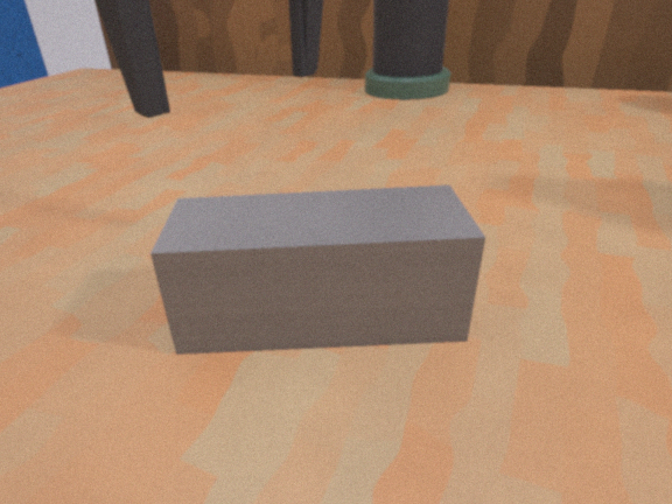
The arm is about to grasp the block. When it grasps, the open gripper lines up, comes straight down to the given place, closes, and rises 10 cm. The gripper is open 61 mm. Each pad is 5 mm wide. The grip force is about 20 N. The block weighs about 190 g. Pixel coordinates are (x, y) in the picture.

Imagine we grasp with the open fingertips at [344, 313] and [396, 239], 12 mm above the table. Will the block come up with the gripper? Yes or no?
No
